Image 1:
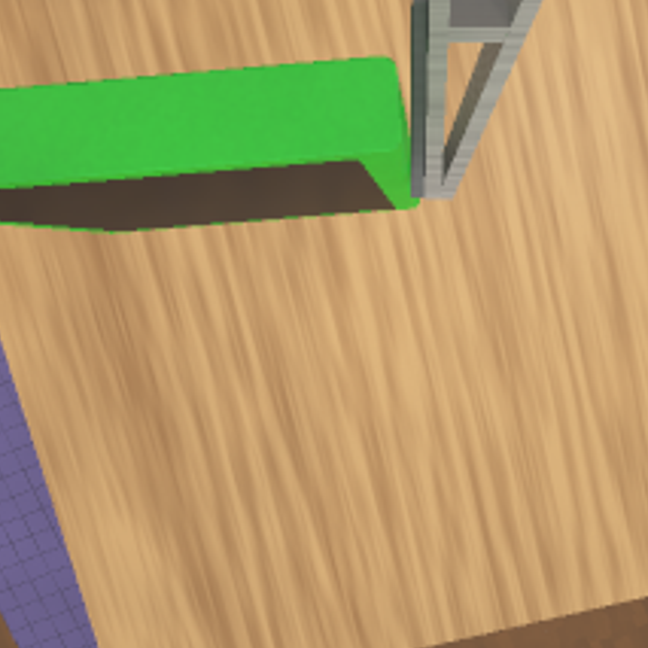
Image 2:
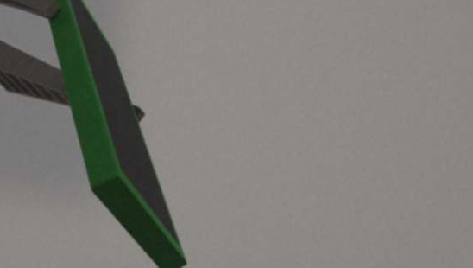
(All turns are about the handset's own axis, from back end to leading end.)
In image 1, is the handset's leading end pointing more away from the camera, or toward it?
Away

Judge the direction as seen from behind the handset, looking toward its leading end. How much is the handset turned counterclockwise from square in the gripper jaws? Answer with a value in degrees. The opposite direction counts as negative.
5

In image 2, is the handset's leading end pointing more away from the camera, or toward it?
Toward
